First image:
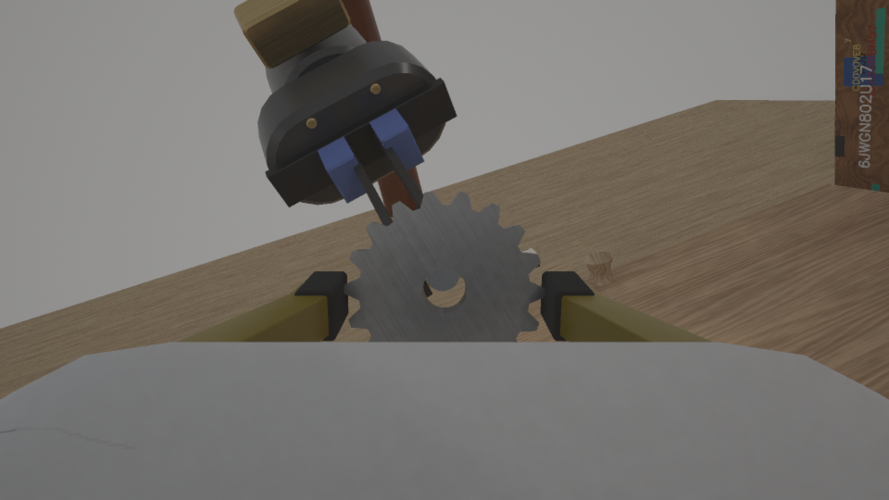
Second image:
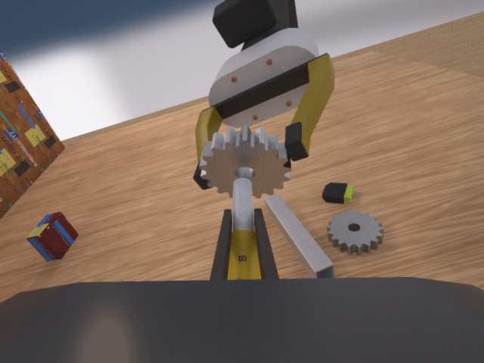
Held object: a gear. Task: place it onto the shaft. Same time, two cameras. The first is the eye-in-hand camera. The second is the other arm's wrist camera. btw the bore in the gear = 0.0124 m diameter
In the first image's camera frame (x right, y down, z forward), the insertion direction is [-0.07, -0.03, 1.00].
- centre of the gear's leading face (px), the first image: (444, 286)
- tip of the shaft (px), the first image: (442, 274)
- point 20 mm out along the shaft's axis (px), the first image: (447, 279)
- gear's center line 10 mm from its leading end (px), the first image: (444, 290)
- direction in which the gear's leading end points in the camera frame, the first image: [0.00, -0.03, 1.00]
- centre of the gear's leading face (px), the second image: (245, 173)
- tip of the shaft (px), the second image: (242, 184)
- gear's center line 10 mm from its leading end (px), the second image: (245, 161)
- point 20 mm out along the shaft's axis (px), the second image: (241, 159)
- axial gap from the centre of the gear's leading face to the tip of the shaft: 10 mm
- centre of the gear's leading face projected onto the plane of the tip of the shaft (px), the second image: (245, 186)
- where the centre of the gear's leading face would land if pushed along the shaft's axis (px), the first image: (442, 283)
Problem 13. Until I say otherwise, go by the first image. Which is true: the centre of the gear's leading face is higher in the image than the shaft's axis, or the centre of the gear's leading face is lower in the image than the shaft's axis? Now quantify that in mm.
lower, 3 mm
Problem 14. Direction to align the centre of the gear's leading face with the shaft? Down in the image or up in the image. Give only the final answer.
up
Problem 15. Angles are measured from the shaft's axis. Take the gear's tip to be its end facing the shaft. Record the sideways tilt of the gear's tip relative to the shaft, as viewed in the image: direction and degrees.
Right, 4.2°
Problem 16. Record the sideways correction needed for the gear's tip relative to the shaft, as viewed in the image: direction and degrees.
Left, 4.2°
